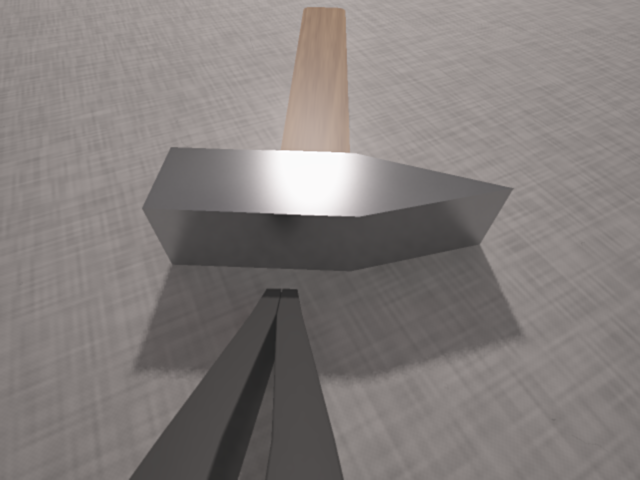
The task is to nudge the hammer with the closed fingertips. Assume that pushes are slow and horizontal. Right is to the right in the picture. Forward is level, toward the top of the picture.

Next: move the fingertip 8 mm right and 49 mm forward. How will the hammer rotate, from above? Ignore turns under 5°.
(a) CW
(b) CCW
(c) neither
c
